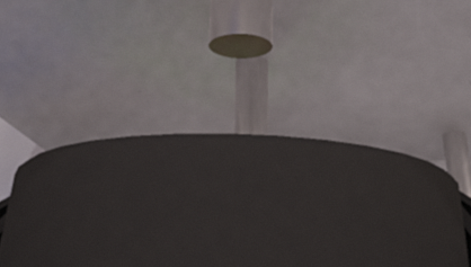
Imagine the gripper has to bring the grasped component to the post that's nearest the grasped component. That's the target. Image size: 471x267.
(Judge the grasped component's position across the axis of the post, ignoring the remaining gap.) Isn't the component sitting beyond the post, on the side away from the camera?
Yes

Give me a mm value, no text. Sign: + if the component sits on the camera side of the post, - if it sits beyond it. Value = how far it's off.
-18.4
